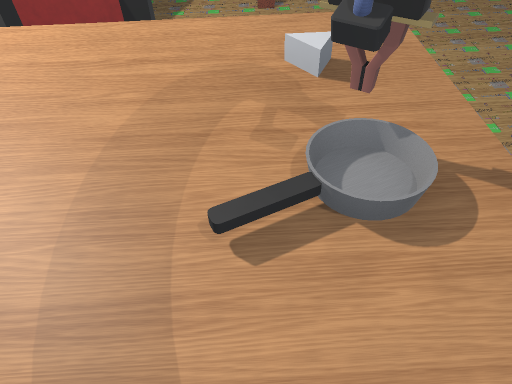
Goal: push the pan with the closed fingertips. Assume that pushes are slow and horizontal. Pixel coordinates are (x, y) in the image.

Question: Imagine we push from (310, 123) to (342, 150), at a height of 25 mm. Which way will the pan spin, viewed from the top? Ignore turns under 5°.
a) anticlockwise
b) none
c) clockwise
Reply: b
